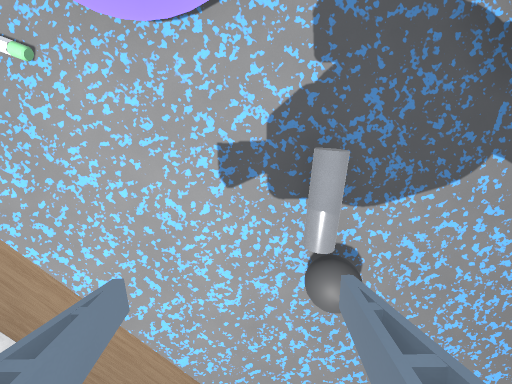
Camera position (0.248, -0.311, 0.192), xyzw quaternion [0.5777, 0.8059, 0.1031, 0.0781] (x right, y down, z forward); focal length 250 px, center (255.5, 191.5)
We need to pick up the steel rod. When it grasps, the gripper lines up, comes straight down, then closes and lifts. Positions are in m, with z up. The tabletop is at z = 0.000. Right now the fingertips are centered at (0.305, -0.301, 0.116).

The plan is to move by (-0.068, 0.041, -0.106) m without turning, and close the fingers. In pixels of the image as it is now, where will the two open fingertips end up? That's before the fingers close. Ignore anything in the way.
(278, 135) and (385, 132)

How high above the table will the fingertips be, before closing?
0.010 m

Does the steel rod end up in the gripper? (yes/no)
no

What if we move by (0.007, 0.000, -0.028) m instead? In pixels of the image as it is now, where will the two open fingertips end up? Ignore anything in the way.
(154, 267) and (314, 264)

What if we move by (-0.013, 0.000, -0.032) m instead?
(167, 226) and (328, 223)

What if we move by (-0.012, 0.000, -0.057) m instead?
(182, 210) and (316, 207)

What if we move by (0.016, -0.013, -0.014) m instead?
(106, 295) and (285, 292)

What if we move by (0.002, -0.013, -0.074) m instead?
(165, 215) and (283, 212)

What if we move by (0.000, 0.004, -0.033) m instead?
(169, 251) and (324, 248)

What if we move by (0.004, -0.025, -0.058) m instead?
(133, 221) and (264, 218)

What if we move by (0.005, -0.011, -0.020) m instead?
(123, 266) and (297, 263)
